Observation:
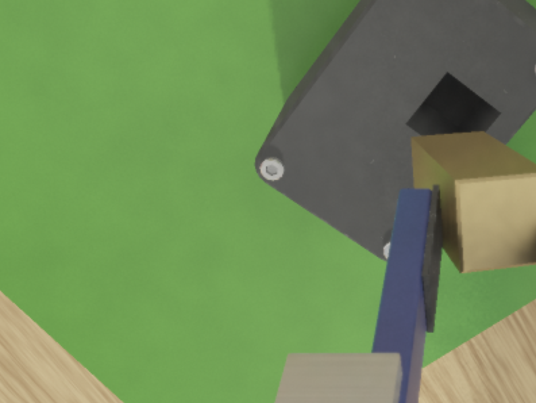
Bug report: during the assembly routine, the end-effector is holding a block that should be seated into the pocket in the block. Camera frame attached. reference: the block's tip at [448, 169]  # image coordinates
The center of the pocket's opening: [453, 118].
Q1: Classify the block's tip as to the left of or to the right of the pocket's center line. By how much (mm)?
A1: left, 1 mm

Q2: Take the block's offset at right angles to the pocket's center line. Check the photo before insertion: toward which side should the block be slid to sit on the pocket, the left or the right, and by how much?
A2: The right, 1 mm

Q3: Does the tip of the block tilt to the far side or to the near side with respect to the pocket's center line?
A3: far side

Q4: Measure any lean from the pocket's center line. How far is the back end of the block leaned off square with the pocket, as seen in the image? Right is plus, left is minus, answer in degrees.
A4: 11°

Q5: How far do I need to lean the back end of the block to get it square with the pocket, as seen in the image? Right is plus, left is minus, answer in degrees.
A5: -11°

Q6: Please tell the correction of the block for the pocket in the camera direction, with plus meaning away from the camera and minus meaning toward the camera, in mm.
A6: -2 mm

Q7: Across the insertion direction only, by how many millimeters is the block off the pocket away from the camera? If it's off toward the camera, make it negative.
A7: +2 mm
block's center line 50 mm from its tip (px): [500, 218]
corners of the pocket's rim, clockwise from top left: [447, 71], [501, 113], [459, 163], [405, 124]
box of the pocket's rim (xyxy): [405, 71, 501, 163]
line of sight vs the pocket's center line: 18 degrees
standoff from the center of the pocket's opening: 34 mm
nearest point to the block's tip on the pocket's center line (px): [454, 163]
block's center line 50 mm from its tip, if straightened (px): [450, 267]
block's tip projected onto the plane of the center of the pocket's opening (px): [448, 124]
